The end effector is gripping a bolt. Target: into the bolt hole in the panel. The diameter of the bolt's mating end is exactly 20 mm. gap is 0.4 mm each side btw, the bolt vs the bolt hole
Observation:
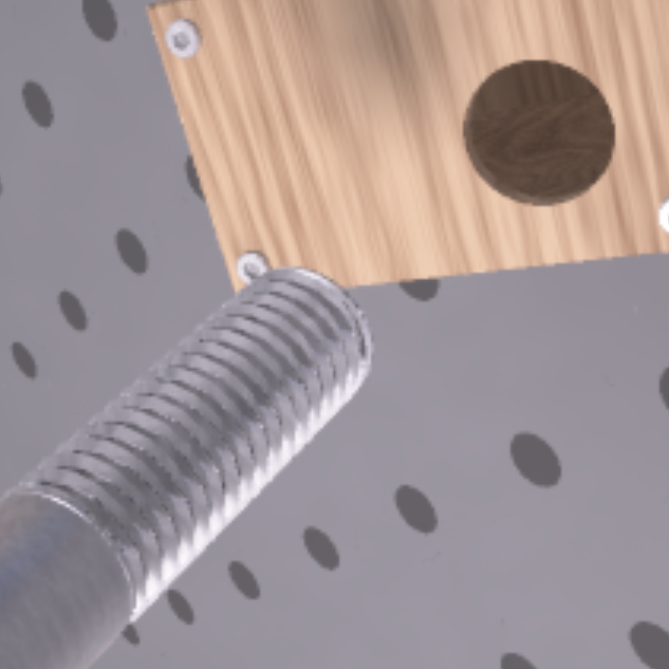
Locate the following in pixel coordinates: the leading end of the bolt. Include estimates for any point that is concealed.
[308, 331]

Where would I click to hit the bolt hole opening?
[537, 134]

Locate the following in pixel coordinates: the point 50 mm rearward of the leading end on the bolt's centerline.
[83, 544]

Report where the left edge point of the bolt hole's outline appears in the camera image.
[464, 118]

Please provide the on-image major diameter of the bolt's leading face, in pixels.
140 px

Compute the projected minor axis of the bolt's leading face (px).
105 px

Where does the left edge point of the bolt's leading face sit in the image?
[248, 310]

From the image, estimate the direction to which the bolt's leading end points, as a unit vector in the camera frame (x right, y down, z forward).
[0.59, -0.53, 0.61]

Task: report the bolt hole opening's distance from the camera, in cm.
22.8 cm

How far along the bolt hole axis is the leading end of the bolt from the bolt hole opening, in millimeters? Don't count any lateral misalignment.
39 mm

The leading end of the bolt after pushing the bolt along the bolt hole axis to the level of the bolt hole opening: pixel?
[416, 212]

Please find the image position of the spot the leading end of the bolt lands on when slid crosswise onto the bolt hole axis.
[437, 251]

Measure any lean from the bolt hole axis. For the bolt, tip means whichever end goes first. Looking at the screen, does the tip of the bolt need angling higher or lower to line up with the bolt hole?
Lower

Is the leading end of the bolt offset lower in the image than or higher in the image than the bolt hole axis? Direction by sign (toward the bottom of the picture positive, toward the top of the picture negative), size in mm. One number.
16
